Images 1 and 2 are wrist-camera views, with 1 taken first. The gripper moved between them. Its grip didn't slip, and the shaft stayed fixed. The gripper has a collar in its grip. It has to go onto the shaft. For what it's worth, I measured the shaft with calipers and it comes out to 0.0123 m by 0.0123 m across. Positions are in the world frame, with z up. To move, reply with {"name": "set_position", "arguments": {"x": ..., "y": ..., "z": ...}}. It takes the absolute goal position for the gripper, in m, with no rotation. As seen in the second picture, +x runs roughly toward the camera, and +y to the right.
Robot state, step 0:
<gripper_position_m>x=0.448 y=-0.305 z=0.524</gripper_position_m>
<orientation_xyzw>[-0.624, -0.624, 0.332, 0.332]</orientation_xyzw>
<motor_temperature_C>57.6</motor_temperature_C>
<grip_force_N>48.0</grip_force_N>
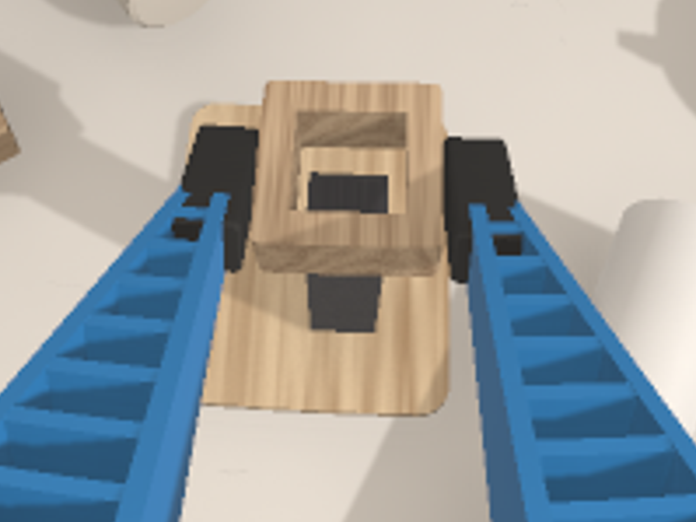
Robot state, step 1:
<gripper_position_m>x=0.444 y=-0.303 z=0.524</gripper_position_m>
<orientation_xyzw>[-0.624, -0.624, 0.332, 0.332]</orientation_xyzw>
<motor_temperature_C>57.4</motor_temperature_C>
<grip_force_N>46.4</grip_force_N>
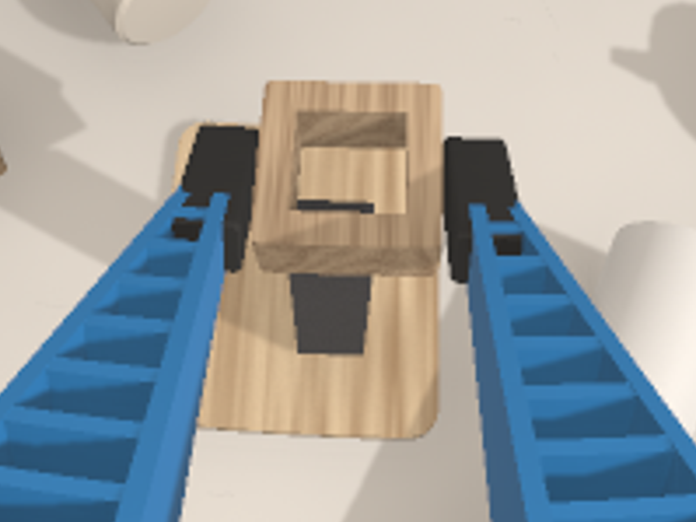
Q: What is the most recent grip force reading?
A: 46.4 N
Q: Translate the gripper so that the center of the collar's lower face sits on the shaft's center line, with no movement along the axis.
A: {"name": "set_position", "arguments": {"x": 0.448, "y": -0.306, "z": 0.524}}
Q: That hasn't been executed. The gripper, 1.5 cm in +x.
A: {"name": "set_position", "arguments": {"x": 0.459, "y": -0.303, "z": 0.524}}
